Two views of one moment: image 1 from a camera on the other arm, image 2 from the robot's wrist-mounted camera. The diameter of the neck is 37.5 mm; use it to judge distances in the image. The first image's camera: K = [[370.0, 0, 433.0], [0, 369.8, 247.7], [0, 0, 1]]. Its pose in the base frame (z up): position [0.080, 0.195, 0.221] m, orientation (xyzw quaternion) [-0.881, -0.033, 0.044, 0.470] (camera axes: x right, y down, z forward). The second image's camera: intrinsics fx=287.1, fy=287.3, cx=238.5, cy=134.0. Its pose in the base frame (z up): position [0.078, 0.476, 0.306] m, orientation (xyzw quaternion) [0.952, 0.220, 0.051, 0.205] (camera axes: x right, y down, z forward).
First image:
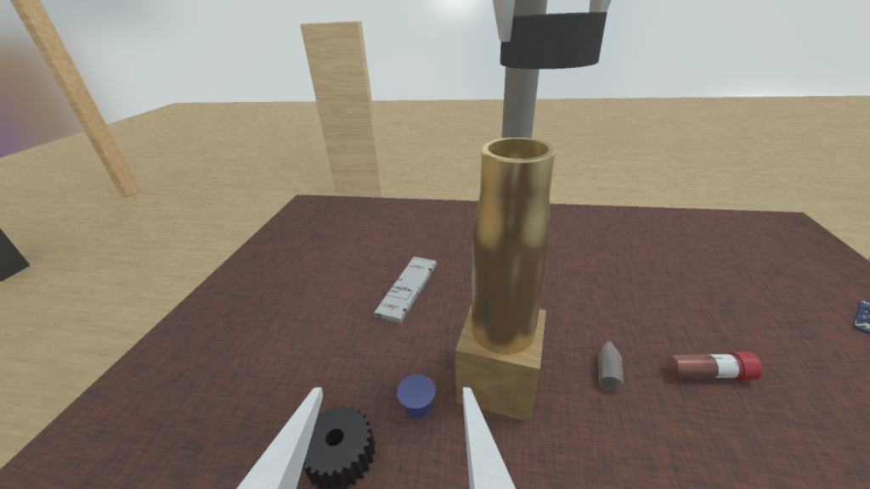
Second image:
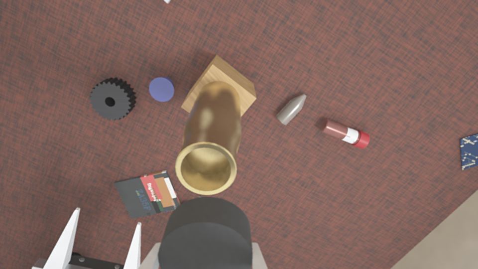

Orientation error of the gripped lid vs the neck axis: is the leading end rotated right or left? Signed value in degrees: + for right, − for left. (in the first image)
0.2
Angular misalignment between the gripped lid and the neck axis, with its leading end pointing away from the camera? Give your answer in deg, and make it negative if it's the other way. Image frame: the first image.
-1.1
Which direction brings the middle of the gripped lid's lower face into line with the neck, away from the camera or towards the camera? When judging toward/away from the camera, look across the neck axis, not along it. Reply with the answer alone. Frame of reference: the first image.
Away
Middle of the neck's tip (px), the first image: [517, 148]
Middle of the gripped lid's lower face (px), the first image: [547, 62]
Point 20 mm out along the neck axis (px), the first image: [521, 107]
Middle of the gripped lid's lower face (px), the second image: [208, 231]
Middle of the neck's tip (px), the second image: [205, 170]
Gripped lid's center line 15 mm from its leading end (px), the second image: [206, 254]
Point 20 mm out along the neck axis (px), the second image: [202, 189]
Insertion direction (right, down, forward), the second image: [-0.01, -0.41, 0.91]
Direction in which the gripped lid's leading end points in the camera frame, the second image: [-0.01, -0.40, 0.92]
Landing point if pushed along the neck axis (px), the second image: [214, 184]
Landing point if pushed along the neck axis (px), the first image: [537, 152]
